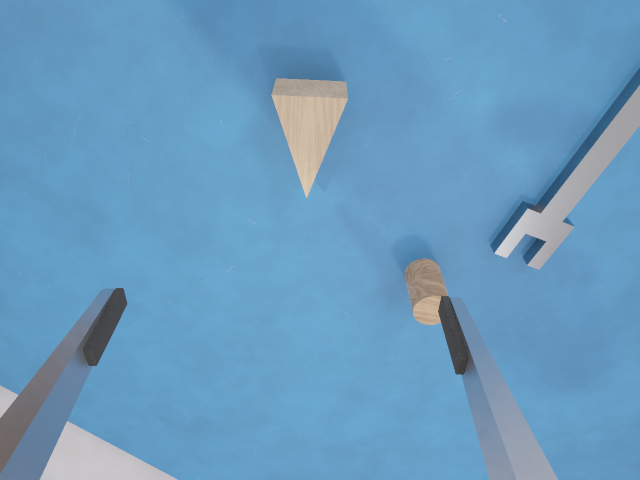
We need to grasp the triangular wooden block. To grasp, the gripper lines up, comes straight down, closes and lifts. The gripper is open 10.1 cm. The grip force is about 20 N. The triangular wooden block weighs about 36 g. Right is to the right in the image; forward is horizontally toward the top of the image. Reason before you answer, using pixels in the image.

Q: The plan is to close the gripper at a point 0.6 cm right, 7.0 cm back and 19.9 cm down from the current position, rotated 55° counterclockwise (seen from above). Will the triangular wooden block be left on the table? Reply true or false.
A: Open fingertips: (276, 239) and (356, 142)
Their height above the table: 1.5 cm
Way in: clear.
Between the pads: nothing. They close 0.5 cm to the side of it.
Answer: true
